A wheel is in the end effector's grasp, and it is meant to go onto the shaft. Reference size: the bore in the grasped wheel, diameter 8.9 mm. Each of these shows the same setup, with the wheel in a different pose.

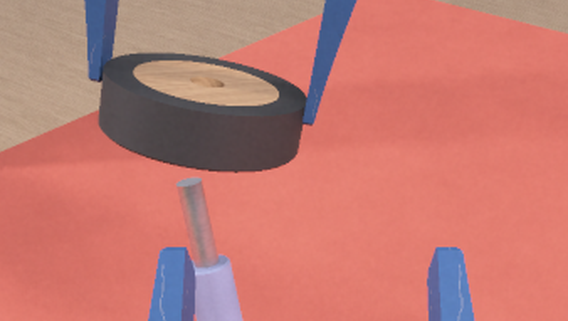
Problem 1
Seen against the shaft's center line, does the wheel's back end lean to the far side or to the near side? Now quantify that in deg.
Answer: Near side, 5 deg
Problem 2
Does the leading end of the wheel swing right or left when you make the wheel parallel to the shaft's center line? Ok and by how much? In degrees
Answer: Right, 19 deg
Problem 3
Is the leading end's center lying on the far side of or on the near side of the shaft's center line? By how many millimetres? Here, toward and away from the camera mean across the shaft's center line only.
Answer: Near side, 5.3 mm
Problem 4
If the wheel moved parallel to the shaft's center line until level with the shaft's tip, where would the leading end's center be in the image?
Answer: (209, 183)

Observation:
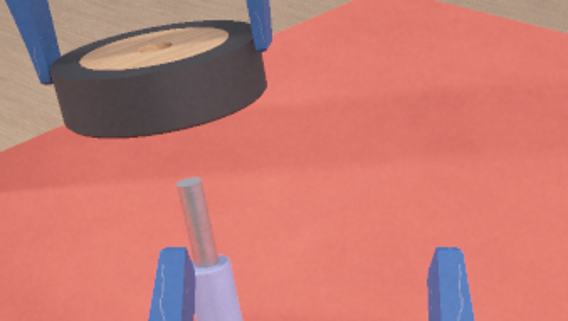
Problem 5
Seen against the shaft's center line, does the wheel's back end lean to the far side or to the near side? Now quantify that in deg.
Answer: Near side, 2 deg
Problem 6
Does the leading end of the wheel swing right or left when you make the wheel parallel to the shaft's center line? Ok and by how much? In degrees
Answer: 0 deg
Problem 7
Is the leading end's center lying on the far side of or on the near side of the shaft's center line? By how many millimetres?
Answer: Near side, 6.7 mm
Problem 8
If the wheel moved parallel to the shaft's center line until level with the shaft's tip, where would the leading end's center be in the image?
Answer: (186, 190)

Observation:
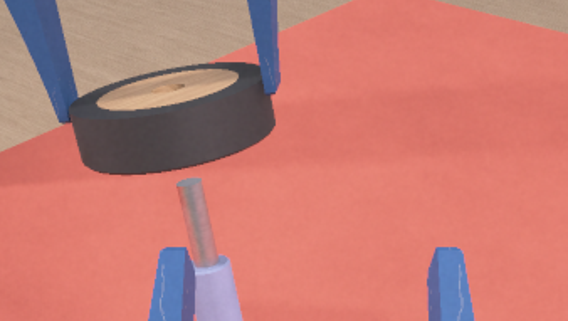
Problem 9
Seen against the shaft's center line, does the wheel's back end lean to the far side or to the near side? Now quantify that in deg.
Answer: 0 deg
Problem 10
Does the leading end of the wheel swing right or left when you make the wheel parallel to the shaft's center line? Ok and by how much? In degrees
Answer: 0 deg
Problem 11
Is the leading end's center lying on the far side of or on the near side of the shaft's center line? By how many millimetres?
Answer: 0.0 mm
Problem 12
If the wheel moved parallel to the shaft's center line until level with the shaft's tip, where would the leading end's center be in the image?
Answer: (188, 181)

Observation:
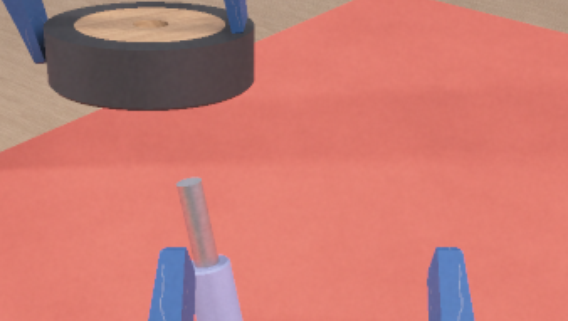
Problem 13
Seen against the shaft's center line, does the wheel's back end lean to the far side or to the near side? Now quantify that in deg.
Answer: Near side, 5 deg
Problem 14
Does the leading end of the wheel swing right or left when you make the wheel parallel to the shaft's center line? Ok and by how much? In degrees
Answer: Right, 10 deg
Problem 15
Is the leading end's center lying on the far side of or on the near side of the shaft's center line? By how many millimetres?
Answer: Near side, 2.0 mm
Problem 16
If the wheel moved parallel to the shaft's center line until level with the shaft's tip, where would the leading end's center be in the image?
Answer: (177, 186)

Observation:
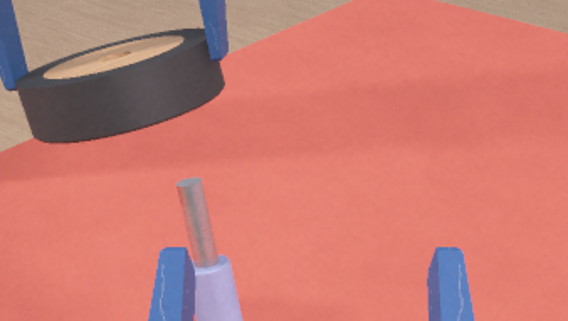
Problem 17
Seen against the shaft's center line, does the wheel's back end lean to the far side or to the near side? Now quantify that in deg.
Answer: Far side, 1 deg
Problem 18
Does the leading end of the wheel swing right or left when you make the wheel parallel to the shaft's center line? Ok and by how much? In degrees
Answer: Left, 3 deg
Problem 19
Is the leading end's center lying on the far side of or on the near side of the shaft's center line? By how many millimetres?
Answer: Far side, 4.3 mm
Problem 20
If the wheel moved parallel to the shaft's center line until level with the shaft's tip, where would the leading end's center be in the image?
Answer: (148, 185)

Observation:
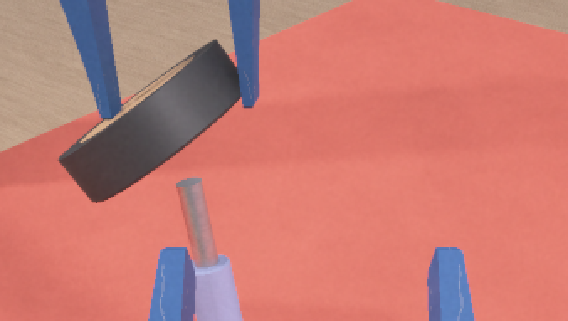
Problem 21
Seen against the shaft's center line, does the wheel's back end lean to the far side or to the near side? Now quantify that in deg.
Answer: Far side, 8 deg
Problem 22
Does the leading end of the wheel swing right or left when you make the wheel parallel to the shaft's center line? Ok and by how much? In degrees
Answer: Left, 25 deg
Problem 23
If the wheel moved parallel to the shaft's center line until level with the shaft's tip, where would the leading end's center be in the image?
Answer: (180, 183)

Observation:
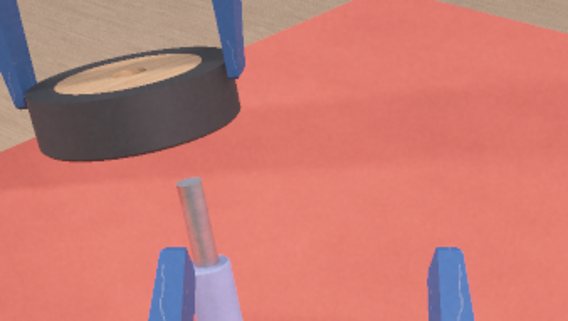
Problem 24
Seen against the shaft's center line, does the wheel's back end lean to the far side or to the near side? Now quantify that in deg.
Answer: 0 deg
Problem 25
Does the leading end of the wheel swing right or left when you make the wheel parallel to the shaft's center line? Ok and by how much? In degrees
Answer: 0 deg
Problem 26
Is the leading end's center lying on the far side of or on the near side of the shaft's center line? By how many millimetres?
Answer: Near side, 5.7 mm
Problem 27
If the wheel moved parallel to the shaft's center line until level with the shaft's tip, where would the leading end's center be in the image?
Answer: (157, 195)

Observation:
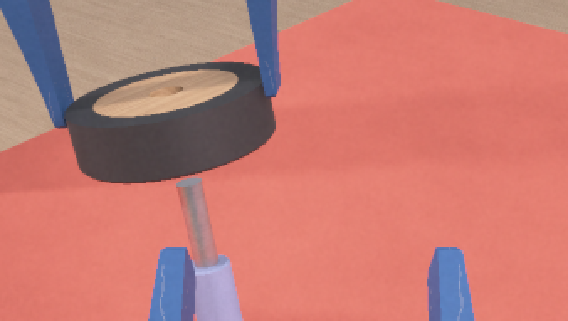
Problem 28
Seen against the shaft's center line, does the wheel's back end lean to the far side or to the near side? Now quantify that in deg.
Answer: Near side, 2 deg
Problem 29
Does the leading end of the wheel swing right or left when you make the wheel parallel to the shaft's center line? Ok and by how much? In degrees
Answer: Left, 1 deg
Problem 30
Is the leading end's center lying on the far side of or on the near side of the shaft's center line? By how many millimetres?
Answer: Near side, 5.3 mm
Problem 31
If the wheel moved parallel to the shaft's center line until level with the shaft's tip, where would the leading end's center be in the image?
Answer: (188, 188)
